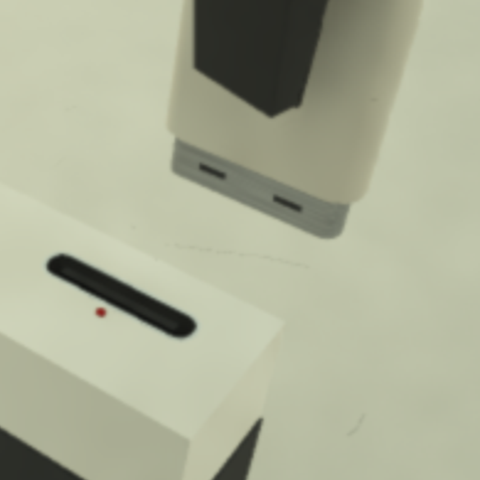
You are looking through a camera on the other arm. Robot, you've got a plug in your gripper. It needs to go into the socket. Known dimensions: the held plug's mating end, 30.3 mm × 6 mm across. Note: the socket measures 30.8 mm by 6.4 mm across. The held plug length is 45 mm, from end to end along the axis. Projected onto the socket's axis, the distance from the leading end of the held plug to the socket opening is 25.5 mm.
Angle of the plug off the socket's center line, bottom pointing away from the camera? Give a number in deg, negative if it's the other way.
0
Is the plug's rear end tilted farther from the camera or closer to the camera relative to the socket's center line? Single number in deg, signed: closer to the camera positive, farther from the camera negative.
0
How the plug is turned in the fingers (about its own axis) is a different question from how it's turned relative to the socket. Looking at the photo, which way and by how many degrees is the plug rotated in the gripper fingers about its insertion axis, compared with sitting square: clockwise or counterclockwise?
counterclockwise, 15°
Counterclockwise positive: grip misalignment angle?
+15°
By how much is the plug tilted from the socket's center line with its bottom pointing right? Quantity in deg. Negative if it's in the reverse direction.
0
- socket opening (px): (118, 294)
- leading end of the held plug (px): (253, 197)
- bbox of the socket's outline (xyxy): [40, 250, 202, 343]
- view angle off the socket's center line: 46 degrees
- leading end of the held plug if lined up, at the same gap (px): (132, 187)
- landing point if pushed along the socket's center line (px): (230, 305)
